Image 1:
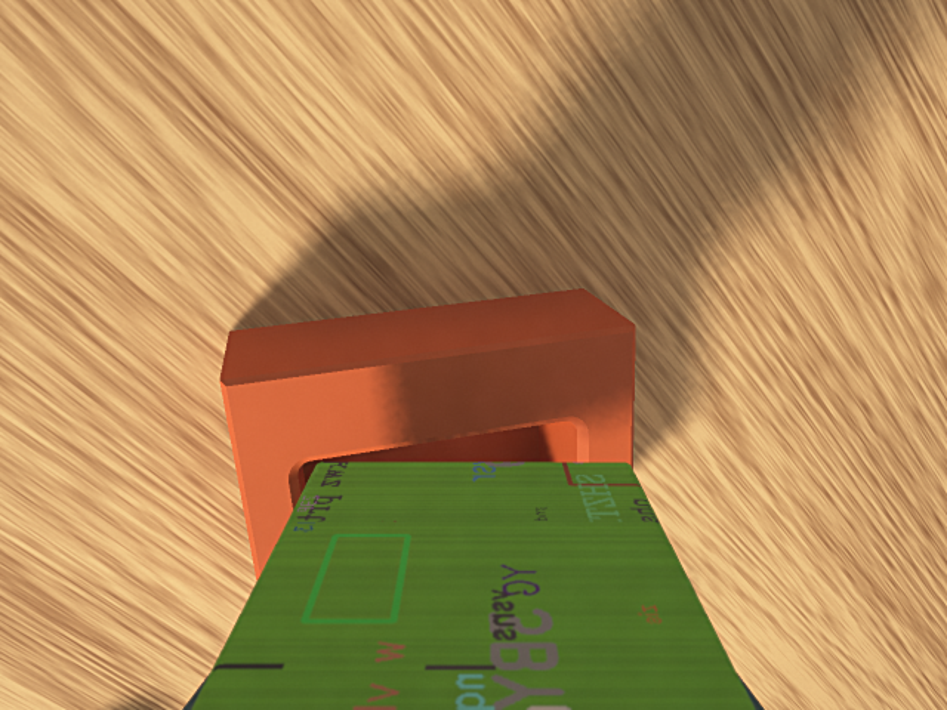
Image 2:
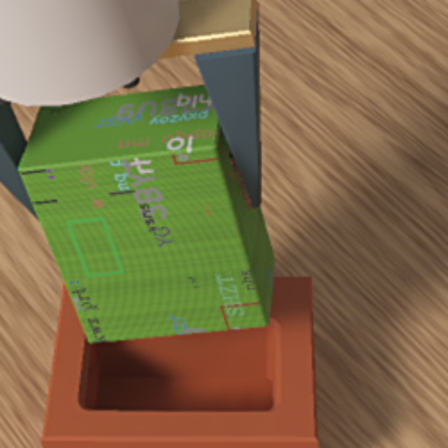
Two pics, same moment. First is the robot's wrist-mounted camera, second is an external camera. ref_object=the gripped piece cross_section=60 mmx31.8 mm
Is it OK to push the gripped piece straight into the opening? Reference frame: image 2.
Not yet. Swing the gripped piece's back end 12° to the right and 7° nearer to the camera, pivoting on its leading end. Twist it 4° anticlockwise, as seen from its back end. Shift the gripped piece 1.4 mm to the left and 8.0 mm nearer to the camera. Then slide it straight in.
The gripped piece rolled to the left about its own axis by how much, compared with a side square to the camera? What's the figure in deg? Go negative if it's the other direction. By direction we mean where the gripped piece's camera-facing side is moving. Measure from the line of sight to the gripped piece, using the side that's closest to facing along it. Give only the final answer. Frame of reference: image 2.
20
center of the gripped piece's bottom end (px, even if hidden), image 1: x=473, y=537
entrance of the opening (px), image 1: x=448, y=513
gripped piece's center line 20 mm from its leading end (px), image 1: x=473, y=593
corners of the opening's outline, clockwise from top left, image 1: x=296, y=467, x=580, y=422, x=581, y=552, x=317, y=603
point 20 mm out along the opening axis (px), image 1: x=468, y=564
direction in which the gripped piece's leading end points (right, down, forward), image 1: [0.00, -0.25, 0.97]
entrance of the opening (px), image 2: x=181, y=362
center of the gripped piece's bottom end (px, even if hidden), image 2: x=183, y=300
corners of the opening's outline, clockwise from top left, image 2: x=92, y=320, x=274, y=321, x=275, y=406, x=82, y=406
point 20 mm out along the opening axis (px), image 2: x=180, y=325
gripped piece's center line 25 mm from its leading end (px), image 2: x=164, y=244
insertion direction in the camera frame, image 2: [-0.03, 0.75, 0.66]
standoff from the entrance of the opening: 22.8 mm
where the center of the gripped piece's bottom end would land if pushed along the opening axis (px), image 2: x=185, y=342
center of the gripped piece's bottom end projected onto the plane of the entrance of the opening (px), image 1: x=449, y=480
